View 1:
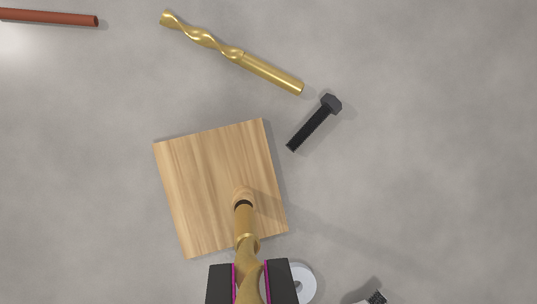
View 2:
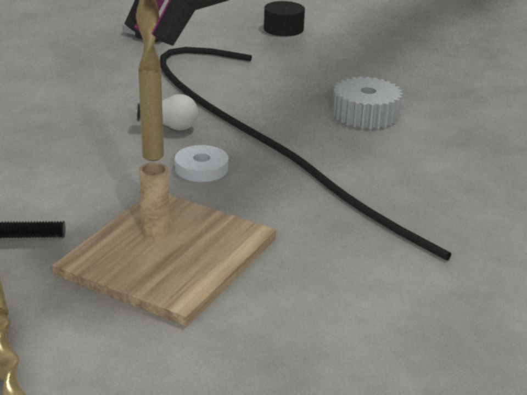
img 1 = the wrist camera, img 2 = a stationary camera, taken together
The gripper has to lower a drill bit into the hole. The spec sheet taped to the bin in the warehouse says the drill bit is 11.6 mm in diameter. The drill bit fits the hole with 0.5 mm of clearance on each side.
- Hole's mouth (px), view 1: (243, 209)
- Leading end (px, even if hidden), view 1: (244, 212)
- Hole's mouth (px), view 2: (153, 169)
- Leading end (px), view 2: (153, 156)
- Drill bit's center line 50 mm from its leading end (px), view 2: (149, 70)
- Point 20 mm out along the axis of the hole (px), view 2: (152, 136)
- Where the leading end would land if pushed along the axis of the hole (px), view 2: (153, 169)
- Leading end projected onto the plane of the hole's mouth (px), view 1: (244, 209)
